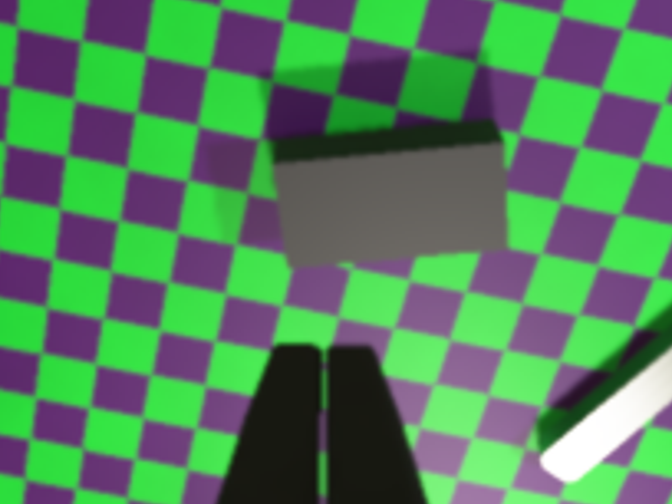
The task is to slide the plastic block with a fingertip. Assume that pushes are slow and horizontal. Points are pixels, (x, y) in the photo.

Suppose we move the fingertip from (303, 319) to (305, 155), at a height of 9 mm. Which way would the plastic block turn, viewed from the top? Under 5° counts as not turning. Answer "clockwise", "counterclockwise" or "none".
clockwise
